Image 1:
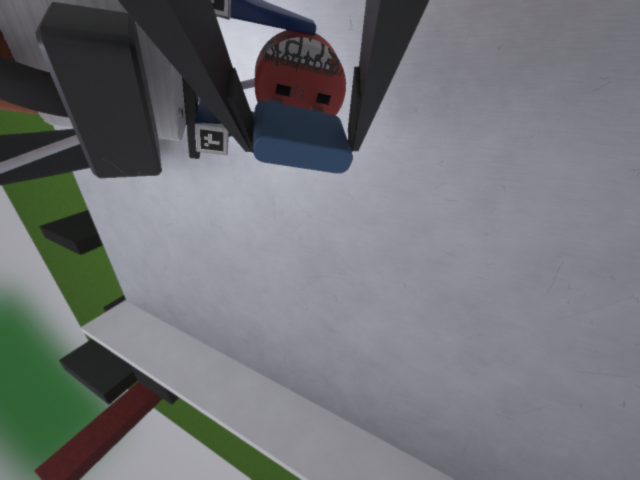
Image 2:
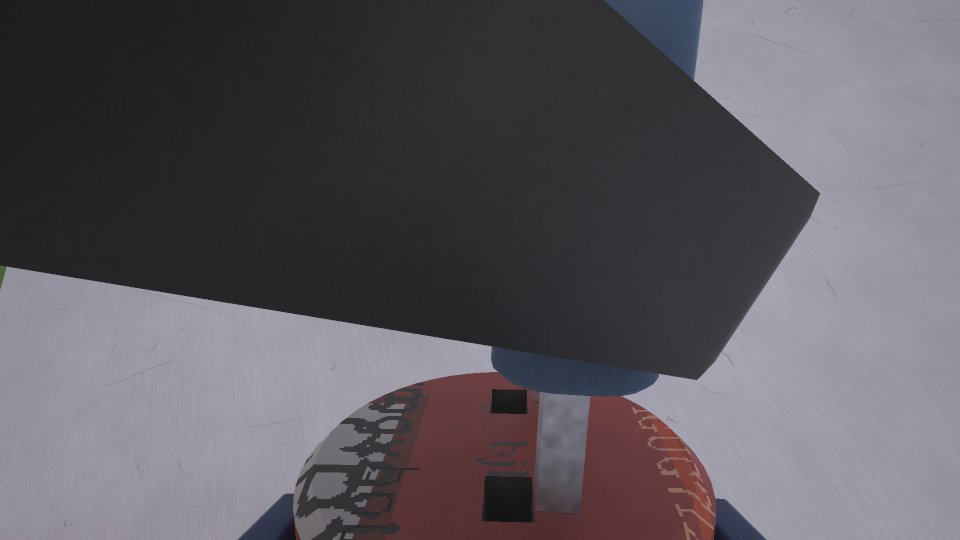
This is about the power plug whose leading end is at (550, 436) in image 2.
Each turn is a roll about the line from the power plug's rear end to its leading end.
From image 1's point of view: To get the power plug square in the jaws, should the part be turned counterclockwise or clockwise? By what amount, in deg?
Counterclockwise, 17.3°
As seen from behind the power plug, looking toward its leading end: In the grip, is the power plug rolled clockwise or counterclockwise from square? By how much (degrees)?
Clockwise, 17.3°
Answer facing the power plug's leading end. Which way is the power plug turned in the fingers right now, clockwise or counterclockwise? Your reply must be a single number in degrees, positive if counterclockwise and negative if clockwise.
17.3
